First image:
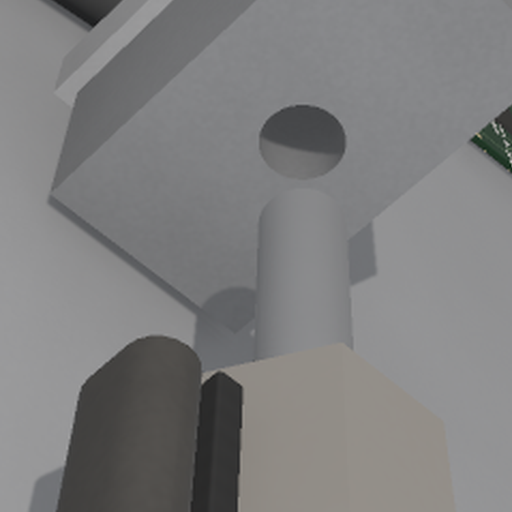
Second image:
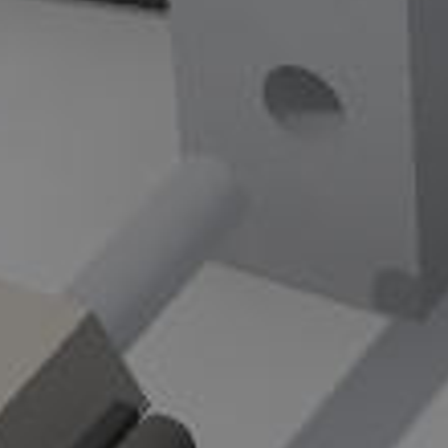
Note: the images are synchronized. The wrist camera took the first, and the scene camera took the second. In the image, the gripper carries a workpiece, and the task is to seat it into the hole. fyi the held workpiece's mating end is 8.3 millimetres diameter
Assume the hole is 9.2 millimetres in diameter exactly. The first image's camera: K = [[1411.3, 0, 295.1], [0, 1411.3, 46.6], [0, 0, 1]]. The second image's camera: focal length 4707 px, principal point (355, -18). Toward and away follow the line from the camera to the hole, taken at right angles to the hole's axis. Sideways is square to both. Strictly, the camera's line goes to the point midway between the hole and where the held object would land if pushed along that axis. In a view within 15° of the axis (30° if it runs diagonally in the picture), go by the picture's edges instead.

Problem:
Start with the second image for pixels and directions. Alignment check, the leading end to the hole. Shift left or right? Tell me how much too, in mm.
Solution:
0.9 mm right
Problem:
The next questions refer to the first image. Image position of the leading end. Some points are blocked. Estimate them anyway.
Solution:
(302, 221)
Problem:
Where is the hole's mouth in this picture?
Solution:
(302, 142)
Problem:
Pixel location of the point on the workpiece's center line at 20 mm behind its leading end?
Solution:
(303, 361)
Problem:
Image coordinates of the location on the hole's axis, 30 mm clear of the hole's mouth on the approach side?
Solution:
(305, 326)
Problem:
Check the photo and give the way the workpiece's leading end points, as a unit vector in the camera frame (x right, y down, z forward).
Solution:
[0.00, -0.47, 0.88]
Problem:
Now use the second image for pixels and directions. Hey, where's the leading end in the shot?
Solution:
(215, 186)
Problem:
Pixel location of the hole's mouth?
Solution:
(303, 104)
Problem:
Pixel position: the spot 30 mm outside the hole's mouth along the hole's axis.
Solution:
(145, 279)
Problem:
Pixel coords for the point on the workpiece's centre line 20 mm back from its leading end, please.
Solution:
(107, 307)
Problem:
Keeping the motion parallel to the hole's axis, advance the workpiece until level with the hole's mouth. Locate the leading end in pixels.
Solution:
(296, 98)
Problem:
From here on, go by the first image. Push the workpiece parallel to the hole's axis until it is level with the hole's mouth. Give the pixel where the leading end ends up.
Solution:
(301, 135)
